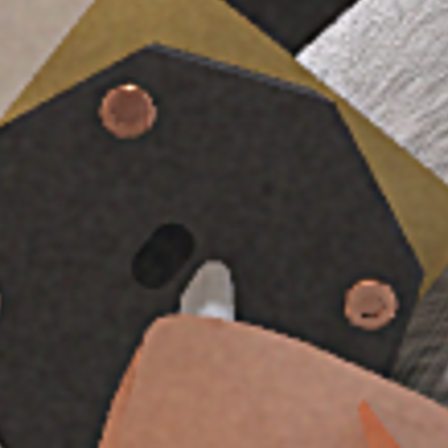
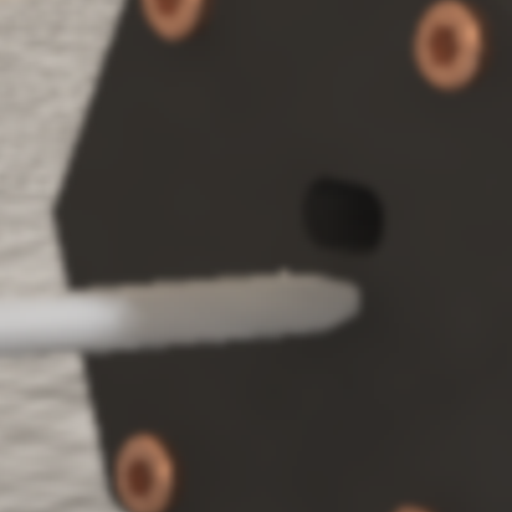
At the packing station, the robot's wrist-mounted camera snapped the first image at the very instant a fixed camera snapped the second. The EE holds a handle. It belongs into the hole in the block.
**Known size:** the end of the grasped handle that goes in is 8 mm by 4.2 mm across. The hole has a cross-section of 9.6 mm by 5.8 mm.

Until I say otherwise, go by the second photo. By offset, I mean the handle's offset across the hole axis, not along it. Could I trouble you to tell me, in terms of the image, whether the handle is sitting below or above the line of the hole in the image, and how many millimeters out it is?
Below, 6 mm

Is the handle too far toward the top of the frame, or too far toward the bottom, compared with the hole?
Too far toward the bottom

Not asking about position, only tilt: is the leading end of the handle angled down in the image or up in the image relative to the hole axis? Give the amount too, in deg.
0.0°

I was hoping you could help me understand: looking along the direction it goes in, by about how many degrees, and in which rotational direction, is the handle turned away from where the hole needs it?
6.1° counterclockwise

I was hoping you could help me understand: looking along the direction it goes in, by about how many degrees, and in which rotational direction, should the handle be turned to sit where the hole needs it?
6.1° clockwise
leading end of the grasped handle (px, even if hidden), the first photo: [205, 283]
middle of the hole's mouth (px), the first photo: [162, 256]
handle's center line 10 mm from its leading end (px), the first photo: [205, 301]
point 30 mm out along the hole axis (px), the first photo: [151, 311]
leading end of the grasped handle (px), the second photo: [338, 299]
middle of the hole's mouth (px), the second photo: [343, 216]
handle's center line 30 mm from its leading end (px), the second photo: [50, 323]
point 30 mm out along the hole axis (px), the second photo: [55, 237]
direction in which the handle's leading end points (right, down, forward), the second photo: [0.75, -0.14, 0.65]
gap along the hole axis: 1 mm
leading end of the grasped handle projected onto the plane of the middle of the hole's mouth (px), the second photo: [343, 299]
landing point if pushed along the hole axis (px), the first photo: [205, 282]

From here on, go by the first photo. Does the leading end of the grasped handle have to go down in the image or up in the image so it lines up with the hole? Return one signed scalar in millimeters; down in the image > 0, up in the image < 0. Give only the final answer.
-4
